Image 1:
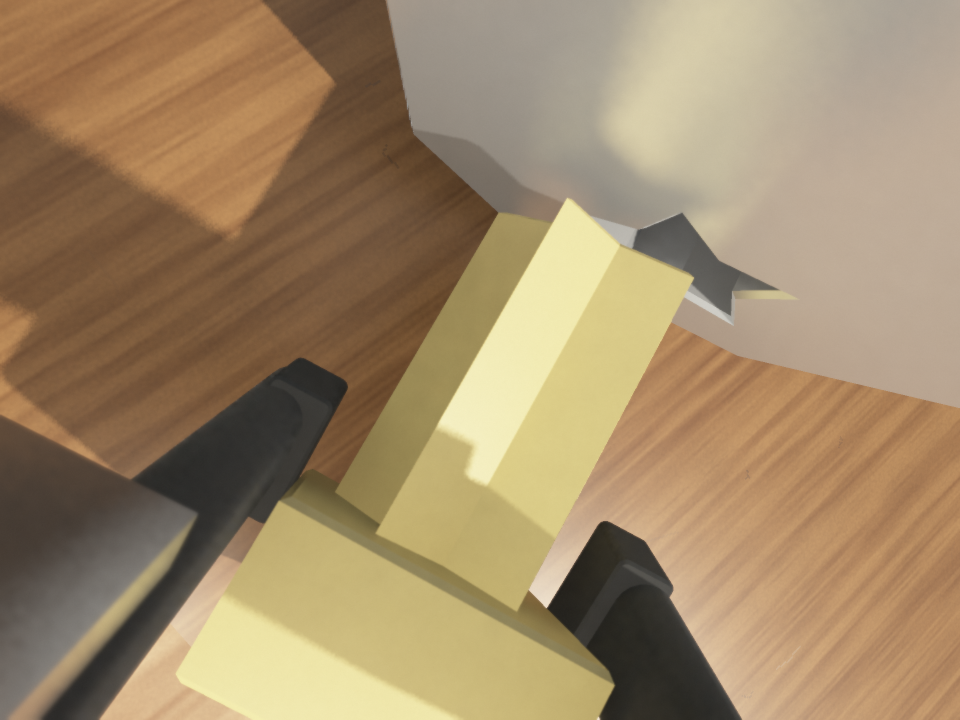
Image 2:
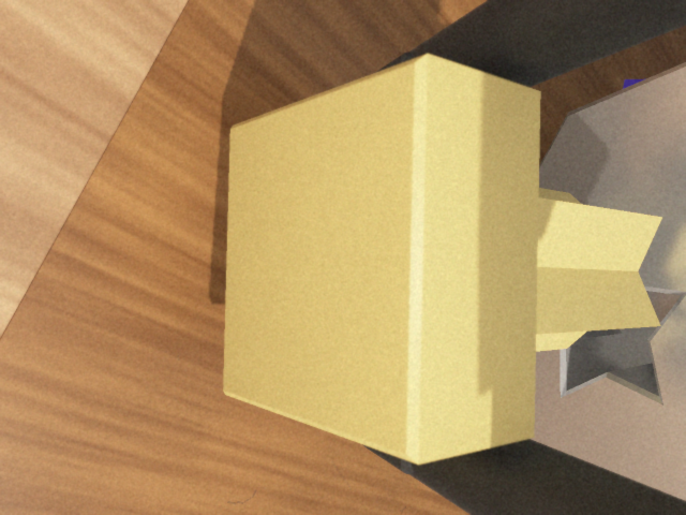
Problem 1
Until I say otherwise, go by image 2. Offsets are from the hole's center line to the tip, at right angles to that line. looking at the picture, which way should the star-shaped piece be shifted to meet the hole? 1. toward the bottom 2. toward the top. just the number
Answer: 1

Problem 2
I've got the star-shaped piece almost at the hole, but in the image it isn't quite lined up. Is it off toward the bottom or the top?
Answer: top

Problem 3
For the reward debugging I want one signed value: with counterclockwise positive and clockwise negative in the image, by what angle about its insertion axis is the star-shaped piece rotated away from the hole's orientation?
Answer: 12°

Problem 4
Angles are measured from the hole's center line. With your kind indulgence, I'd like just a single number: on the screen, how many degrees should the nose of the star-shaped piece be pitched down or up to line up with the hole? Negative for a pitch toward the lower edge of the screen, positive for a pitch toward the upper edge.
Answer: +2°

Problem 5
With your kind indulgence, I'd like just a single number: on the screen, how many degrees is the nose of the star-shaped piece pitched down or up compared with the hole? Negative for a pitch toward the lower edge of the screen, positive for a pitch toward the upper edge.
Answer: -2°

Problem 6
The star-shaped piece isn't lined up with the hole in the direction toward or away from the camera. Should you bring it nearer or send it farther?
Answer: Farther
